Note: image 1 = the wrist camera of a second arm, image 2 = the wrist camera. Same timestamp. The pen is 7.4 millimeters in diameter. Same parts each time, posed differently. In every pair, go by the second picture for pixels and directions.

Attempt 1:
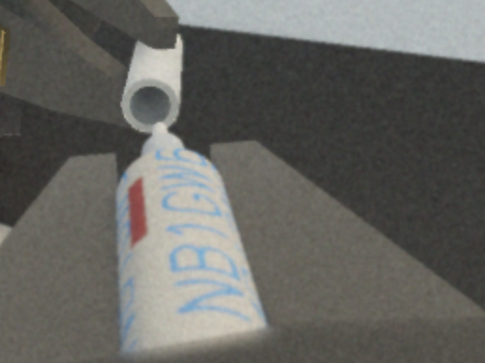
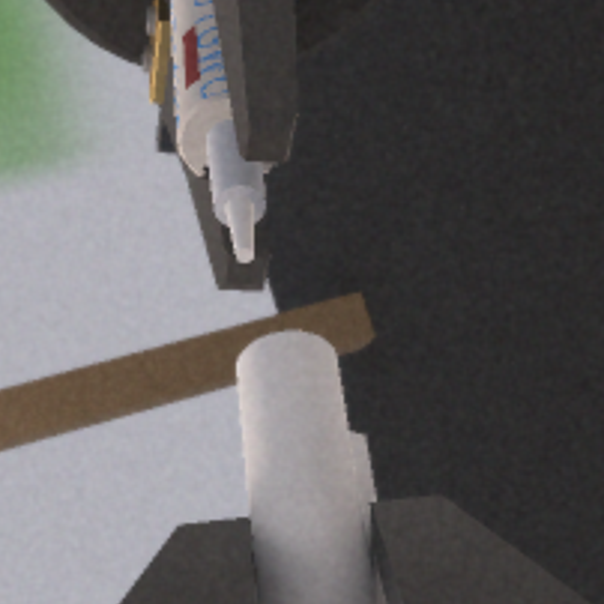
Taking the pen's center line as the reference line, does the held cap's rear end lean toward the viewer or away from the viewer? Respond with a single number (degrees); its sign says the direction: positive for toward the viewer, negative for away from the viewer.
-6

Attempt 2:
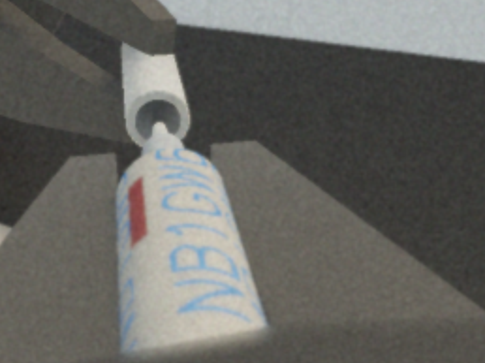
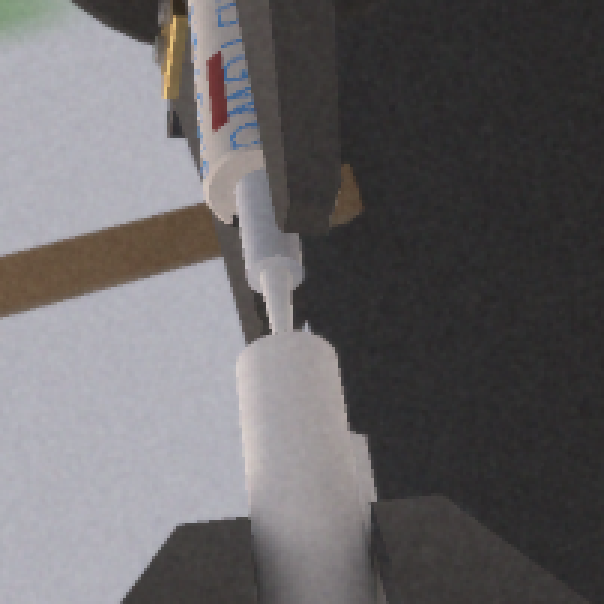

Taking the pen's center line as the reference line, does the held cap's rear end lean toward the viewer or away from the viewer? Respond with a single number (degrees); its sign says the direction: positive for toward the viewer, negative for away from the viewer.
0

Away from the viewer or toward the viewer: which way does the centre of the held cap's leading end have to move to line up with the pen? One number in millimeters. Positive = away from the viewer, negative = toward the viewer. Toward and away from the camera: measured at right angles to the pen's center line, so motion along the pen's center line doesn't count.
0.0

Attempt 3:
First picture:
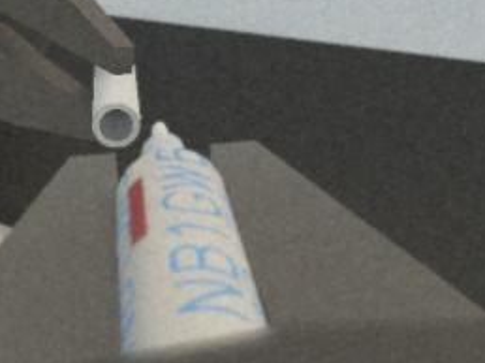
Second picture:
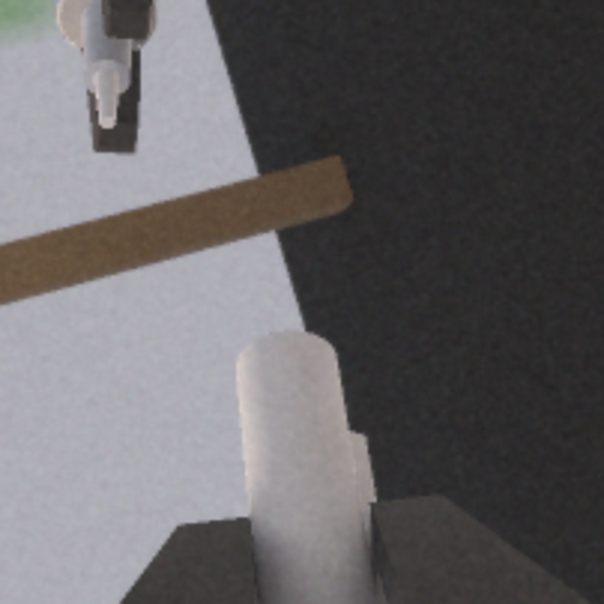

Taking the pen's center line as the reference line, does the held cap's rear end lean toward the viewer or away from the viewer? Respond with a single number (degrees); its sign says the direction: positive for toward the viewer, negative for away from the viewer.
0

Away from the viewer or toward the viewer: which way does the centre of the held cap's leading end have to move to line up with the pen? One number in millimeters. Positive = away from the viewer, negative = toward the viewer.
+5.1
